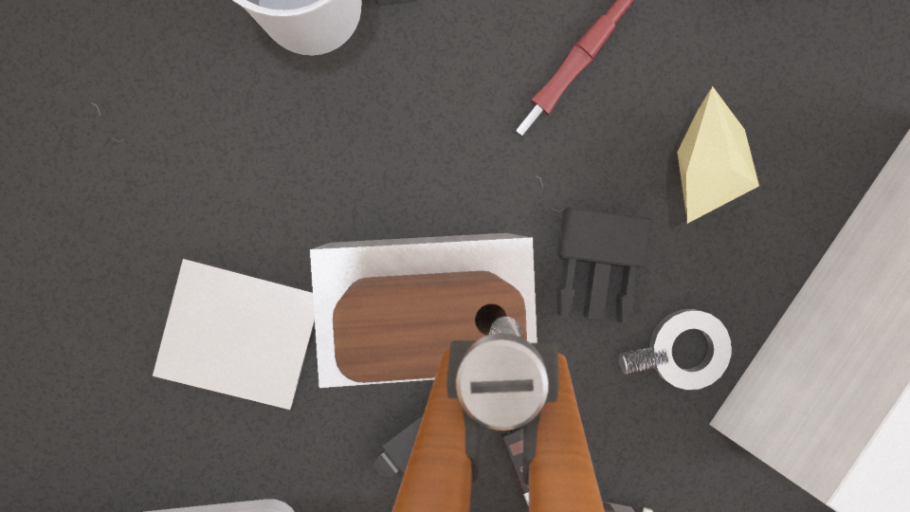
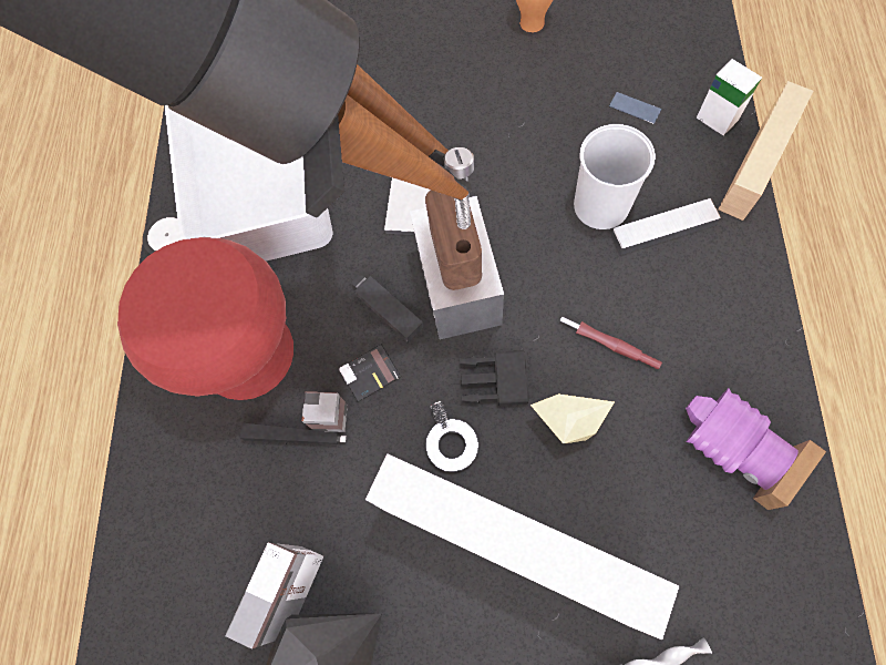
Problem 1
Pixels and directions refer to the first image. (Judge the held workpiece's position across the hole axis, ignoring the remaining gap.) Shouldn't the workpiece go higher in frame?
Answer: No

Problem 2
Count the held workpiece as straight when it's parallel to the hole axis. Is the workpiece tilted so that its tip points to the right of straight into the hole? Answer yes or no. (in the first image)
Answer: yes
